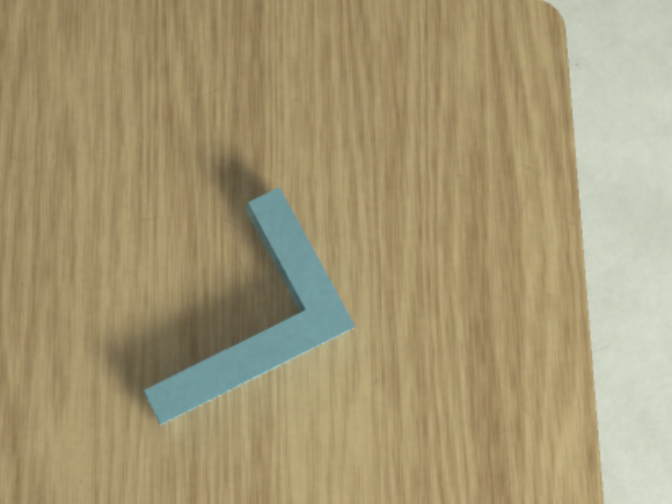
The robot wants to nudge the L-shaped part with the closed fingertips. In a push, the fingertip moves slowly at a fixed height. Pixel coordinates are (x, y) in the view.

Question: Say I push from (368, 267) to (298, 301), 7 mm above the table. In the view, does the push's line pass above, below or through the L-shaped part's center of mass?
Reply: Through it

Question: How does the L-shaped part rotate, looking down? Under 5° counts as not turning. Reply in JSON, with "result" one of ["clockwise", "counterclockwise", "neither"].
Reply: {"result": "neither"}
